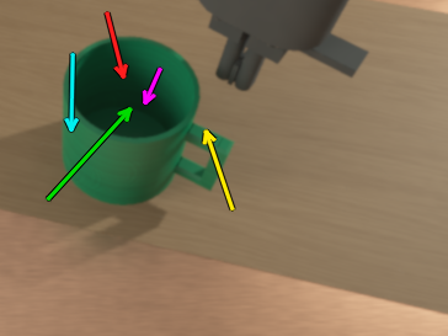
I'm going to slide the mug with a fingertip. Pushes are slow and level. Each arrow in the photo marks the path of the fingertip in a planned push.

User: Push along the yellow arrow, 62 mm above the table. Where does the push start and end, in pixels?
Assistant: From [232, 208] to [206, 131]

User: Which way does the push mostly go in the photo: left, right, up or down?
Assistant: up

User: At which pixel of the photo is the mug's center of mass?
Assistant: [131, 132]

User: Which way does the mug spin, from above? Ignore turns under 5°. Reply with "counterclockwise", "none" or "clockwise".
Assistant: counterclockwise
